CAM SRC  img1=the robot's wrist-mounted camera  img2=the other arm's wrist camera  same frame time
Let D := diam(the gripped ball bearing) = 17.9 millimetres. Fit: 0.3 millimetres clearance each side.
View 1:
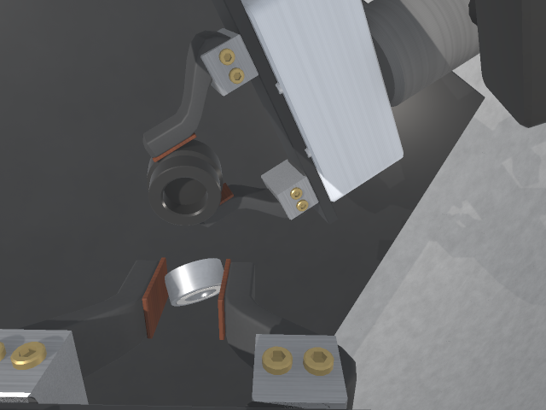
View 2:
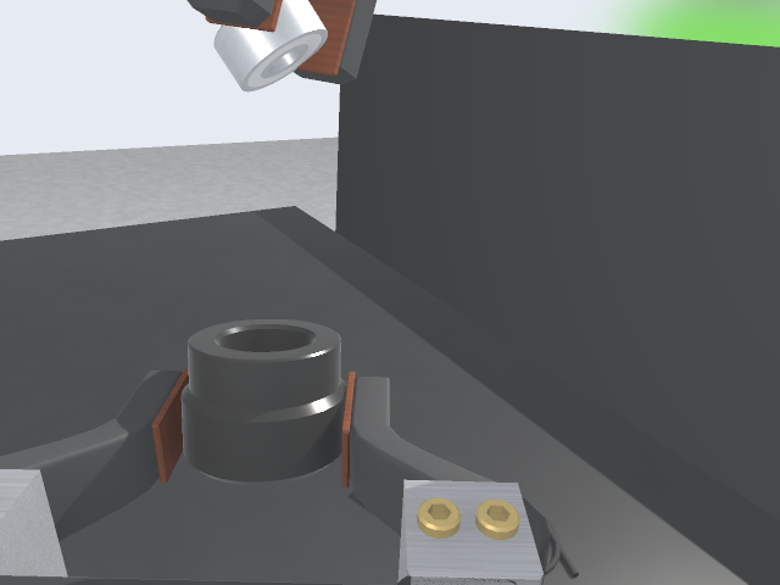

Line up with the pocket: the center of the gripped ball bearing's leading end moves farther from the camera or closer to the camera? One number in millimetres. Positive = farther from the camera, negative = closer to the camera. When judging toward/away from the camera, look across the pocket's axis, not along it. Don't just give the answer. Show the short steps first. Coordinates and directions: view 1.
View 1: leading end at (192, 270), pocket at (185, 197)
View 2: leading end at (284, 61), pocket at (266, 336)
Let g be the gap along the axis, d the offset away from view 1's camera, and s the offset to the right in view 1
s ≈ 2.3 mm
In view 1 it looks 22.4 mm out along the axis: 0.55 g + 0.84 d - 0.01 s = 22.4
In view 2 it looks 47.5 mm out along the axis: 0.96 g + 0.18 d - 0.21 s = 47.5
Solving: g = 51.3 mm, d = -6.9 mm
So: 6.9
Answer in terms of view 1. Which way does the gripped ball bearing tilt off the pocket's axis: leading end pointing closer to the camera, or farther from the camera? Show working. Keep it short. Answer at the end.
If it were straight, the gripped ball bearing would be seen about 43° from end-on
It's seen about 75° from end-on
Its rear end leans 75 - 43 = 32° farther from the camera, so its leading end points closer to the camera
So: closer
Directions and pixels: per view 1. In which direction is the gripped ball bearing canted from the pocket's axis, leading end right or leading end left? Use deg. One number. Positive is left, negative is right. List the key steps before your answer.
Leading end at (192, 270)
10 mm back along its center line: (202, 301)
If it were straight, that would be at (193, 293)
The difference has a component of 9.1 px right
At about 3.45 px/mm, that's 9.1 / 3.45 = 2.6 mm
Its rear end leans asin(2.6 / 10) = 15° that way, so its leading end points left
So: 15
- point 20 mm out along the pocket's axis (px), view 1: (185, 226)
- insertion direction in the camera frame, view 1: [-0.17, -0.56, 0.81]
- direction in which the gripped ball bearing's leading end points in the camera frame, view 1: [-0.35, -0.88, 0.33]
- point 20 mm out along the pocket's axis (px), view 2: (265, 236)
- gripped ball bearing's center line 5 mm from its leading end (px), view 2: (268, 35)
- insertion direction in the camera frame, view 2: [-0.04, 0.98, 0.20]
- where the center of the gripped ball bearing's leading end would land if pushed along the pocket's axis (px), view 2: (285, 345)
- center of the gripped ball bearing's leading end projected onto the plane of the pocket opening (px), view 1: (191, 183)
